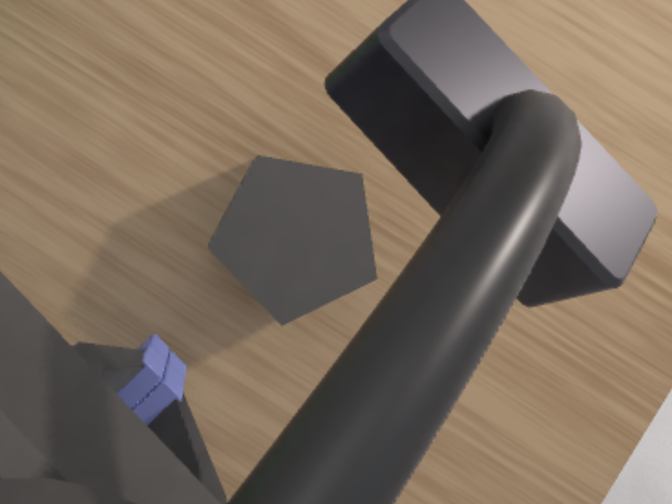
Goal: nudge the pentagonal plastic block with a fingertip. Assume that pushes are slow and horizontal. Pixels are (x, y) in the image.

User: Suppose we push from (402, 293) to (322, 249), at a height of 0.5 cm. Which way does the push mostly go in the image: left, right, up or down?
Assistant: left

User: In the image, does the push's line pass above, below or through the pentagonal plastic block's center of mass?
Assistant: Through it

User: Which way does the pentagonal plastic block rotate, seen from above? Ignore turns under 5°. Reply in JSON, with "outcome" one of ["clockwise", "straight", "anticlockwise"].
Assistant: {"outcome": "straight"}
